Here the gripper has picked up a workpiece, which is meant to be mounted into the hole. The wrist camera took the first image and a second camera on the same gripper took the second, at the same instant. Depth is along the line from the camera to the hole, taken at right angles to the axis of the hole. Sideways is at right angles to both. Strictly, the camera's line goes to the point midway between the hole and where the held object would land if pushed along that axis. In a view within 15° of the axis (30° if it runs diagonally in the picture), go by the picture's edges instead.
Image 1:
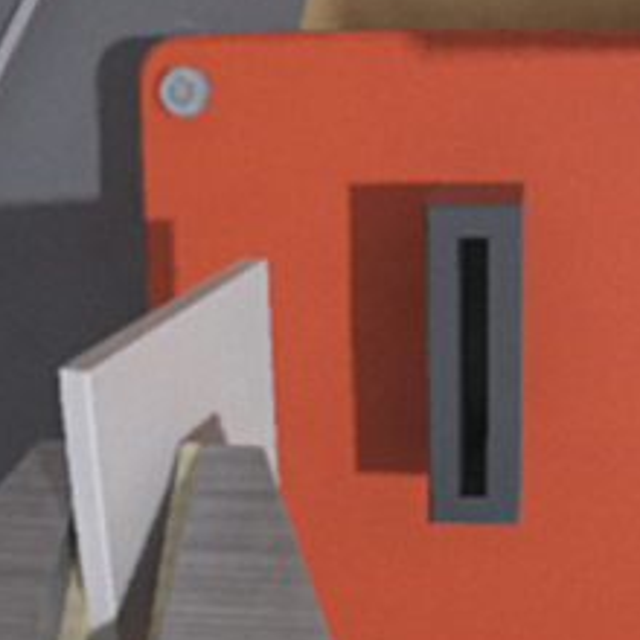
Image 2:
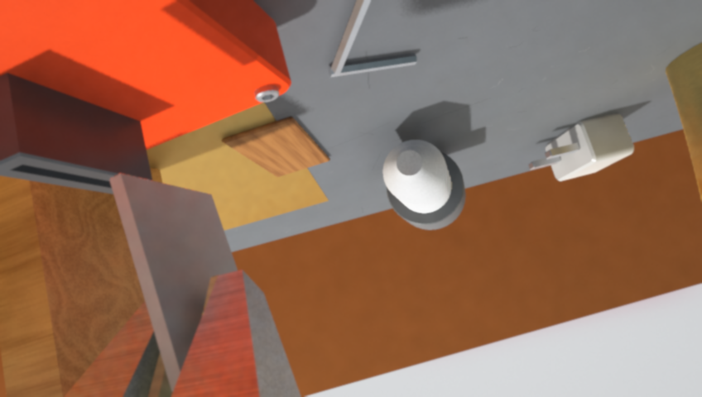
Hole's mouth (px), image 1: [473, 371]
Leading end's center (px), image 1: [261, 394]
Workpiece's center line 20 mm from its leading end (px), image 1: [167, 481]
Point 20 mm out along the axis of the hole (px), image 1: [456, 449]
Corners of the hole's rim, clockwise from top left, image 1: [457, 236], [488, 236], [487, 497], [458, 497]
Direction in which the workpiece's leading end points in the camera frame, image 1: [0.18, -0.21, 0.96]
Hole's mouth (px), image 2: [77, 178]
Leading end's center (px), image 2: [166, 186]
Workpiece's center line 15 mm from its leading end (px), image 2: [193, 269]
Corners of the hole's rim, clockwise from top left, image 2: [9, 170], [22, 164], [131, 185], [120, 189]
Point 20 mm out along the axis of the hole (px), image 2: [96, 287]
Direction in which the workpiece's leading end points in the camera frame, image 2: [-0.37, -0.90, 0.24]
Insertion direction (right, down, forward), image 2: [-0.26, -0.94, 0.20]
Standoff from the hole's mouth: 7.5 mm
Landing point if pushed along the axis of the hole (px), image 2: [157, 145]
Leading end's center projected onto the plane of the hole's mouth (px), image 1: [280, 369]
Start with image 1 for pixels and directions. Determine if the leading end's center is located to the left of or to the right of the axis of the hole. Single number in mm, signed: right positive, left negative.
-15.9
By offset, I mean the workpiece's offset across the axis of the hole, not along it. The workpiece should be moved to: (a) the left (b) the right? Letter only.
b
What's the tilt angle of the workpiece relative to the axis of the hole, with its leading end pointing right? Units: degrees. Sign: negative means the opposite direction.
6.0
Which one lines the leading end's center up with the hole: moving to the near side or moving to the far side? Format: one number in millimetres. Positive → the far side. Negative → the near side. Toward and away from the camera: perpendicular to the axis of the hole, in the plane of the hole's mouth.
-7.7
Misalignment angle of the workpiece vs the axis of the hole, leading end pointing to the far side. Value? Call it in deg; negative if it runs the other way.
-3.6
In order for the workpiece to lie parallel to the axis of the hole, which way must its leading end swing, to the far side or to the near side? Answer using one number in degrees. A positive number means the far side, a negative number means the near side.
3.6
